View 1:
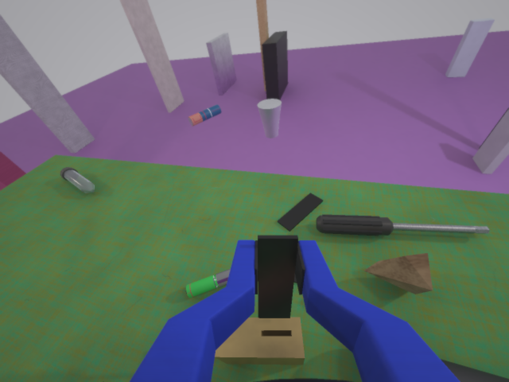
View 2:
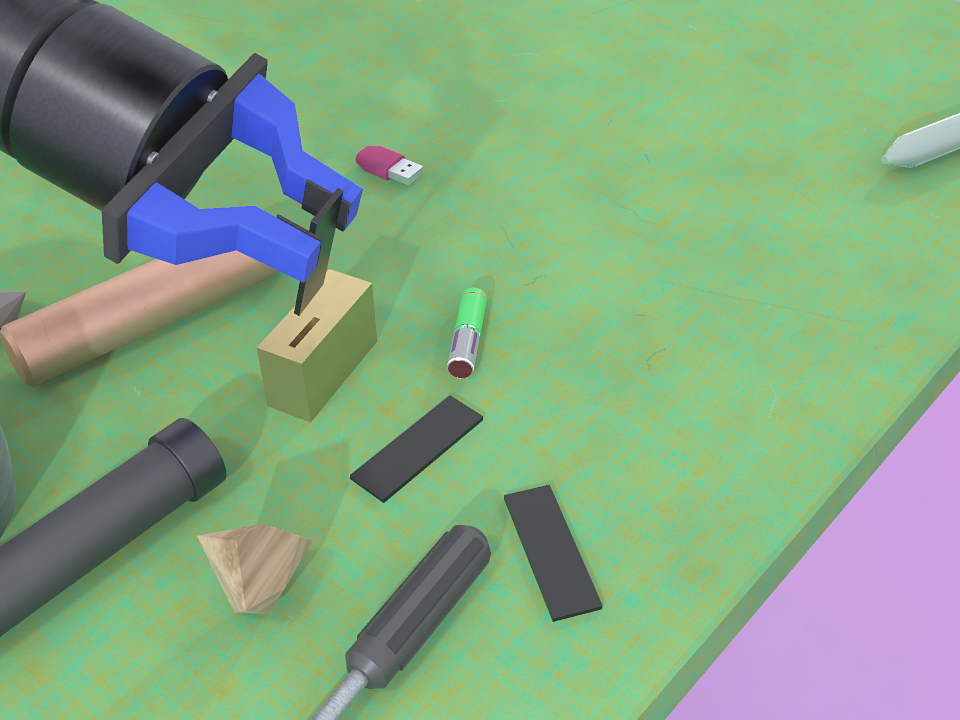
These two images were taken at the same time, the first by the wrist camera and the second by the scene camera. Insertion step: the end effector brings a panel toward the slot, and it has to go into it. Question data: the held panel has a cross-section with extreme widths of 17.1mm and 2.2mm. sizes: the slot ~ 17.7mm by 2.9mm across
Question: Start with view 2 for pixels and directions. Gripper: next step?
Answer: Swing the panel's upper end 11° left and 17° away from the camera, pivoting on its tip. Move the panel 3.3 mm left and 2.6 mm away from the camera. Then guide it straight in.
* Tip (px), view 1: (274, 316)
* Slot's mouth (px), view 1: (276, 333)
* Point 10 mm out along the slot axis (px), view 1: (275, 329)
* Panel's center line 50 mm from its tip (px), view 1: (277, 244)
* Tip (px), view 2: (308, 298)
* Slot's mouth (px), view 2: (304, 332)
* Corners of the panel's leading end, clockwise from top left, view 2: (318, 281), (323, 284), (299, 316), (293, 313)
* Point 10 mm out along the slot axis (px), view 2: (301, 312)
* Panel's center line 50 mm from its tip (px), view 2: (326, 213)
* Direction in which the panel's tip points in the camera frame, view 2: [-0.23, 0.52, 0.82]
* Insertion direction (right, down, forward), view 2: [0.01, 0.72, 0.69]
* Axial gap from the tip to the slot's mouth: 18.0 mm
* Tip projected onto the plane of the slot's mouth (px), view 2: (313, 335)
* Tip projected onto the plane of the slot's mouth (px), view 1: (276, 324)

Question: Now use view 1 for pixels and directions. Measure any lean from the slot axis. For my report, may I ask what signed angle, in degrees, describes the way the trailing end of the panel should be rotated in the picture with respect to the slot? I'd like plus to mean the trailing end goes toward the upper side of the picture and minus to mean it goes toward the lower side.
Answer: -18°

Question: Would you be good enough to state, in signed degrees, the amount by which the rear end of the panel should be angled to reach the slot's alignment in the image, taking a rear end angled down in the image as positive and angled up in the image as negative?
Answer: +18°

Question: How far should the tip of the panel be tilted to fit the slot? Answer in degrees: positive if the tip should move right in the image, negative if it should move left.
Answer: +7°
